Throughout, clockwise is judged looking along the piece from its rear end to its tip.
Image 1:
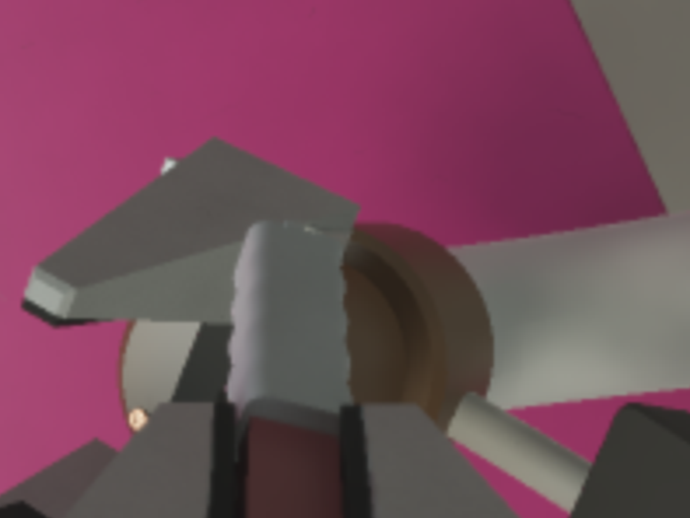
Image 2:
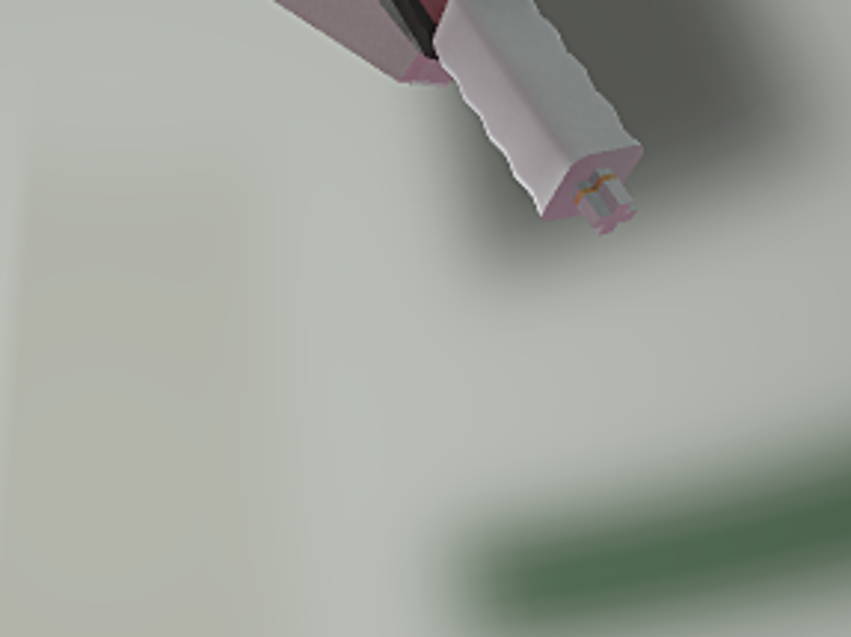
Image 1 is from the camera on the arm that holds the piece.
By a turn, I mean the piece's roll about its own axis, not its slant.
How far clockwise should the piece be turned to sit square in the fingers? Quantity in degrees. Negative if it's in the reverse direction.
-16
